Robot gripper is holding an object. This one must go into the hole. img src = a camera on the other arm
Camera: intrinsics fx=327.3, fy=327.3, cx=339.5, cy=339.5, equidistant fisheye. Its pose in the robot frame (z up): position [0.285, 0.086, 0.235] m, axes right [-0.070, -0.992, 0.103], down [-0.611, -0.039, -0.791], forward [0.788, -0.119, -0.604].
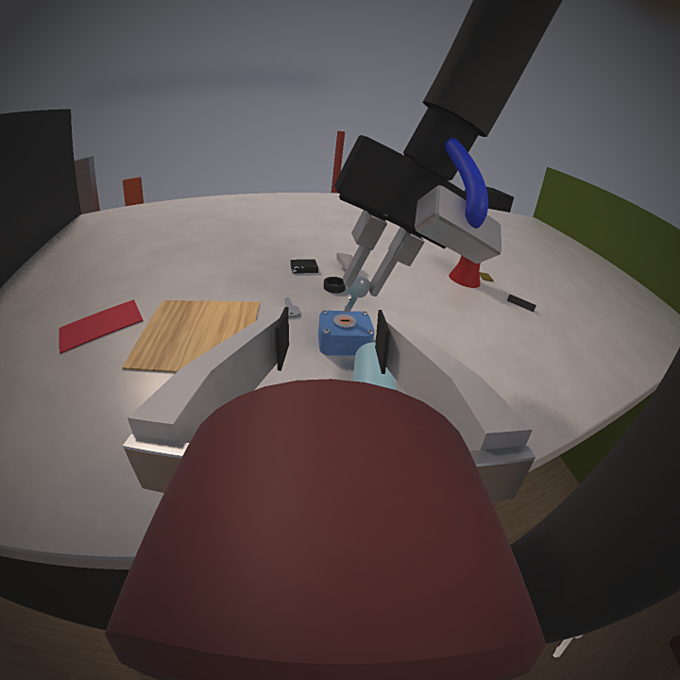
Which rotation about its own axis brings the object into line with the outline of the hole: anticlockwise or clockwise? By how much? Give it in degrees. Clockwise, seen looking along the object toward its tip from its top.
Unclear from this view: somewhere between 15° clockwise and 35° anticlockwise. I'd look again from closer, or from another side.
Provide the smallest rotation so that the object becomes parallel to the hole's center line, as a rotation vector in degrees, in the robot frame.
[-19, 0, 0]
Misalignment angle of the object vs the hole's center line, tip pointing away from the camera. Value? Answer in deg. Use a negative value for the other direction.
-4
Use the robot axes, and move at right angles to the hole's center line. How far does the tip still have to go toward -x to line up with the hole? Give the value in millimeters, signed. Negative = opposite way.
5.8
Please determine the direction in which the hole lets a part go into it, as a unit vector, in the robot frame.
[0.00, 0.00, -1.00]
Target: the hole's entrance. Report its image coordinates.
(344, 320)
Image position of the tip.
(344, 311)
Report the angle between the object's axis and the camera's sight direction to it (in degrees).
63
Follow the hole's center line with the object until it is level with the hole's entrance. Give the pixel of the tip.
(344, 317)
